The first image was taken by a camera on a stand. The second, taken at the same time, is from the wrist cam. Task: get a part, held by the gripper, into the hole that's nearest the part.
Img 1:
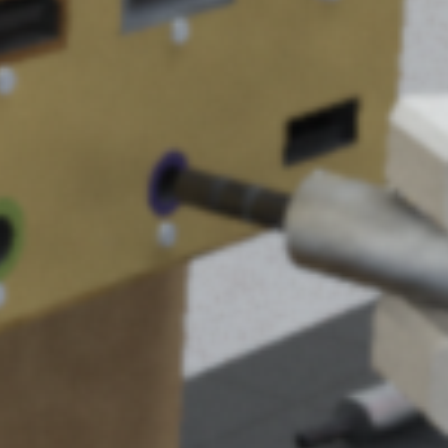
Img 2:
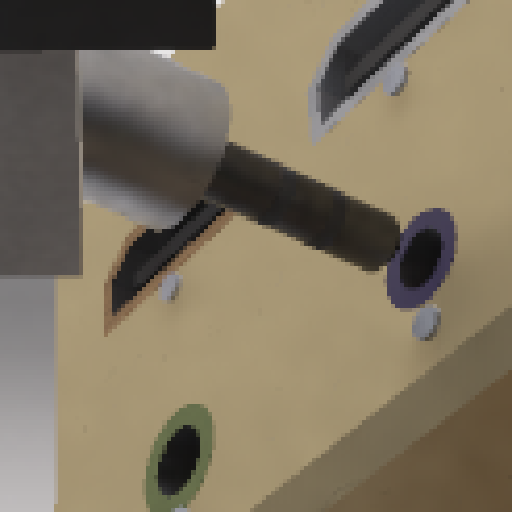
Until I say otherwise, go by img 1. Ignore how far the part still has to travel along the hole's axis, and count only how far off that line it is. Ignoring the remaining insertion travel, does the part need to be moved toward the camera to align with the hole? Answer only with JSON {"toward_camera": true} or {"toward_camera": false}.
{"toward_camera": false}
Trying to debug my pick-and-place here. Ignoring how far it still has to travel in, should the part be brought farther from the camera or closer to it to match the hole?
Farther
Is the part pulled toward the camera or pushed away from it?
pulled
